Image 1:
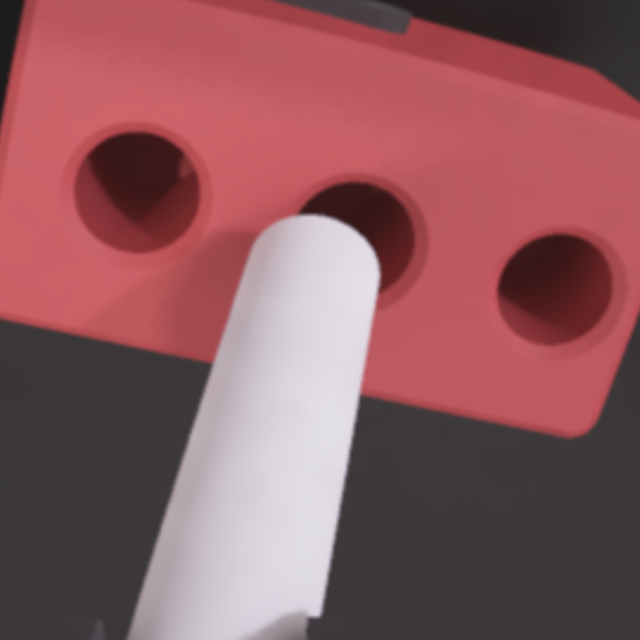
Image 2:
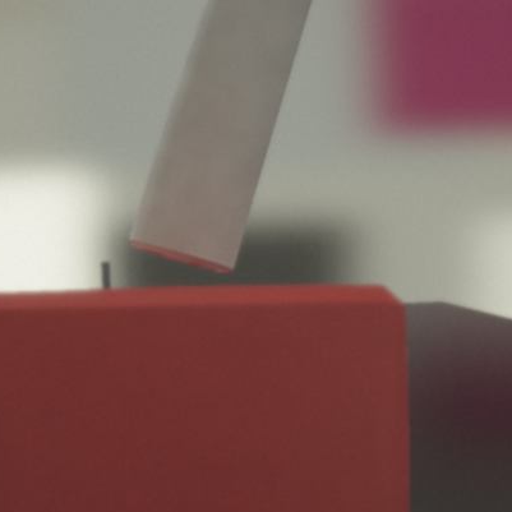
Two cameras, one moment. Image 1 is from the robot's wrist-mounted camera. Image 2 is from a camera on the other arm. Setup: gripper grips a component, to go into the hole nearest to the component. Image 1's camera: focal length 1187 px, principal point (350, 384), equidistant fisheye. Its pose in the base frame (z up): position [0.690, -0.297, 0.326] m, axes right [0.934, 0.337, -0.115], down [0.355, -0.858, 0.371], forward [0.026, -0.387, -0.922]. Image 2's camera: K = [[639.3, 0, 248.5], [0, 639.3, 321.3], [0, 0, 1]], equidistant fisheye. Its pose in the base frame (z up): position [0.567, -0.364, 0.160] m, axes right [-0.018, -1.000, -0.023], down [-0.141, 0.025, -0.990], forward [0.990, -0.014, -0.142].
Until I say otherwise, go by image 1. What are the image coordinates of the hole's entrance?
(353, 245)

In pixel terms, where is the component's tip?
(314, 267)

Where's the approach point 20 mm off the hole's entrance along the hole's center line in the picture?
(365, 291)

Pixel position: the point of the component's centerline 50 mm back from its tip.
(255, 505)

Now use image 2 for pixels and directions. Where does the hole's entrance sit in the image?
(174, 323)

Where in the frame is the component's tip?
(179, 259)

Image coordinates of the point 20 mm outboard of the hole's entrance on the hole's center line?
(173, 220)

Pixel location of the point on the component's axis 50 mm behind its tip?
(254, 14)

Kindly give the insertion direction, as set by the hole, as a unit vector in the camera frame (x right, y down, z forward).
[0.03, 1.00, -0.07]

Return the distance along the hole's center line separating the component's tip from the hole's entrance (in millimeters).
11.1 mm

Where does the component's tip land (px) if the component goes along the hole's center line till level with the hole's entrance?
(180, 321)

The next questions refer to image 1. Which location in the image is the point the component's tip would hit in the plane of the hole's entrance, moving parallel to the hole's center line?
(310, 243)

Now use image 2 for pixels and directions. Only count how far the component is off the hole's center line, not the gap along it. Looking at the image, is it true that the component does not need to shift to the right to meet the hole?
Yes

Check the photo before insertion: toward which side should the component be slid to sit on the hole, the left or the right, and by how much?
The left, 1.1 mm

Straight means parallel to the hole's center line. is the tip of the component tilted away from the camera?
yes

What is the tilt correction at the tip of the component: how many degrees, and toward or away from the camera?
8° toward the camera

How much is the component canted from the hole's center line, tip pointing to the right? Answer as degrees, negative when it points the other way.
-17

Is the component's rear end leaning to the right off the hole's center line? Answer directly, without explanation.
Yes

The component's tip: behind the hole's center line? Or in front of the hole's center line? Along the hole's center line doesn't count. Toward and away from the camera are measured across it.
In front
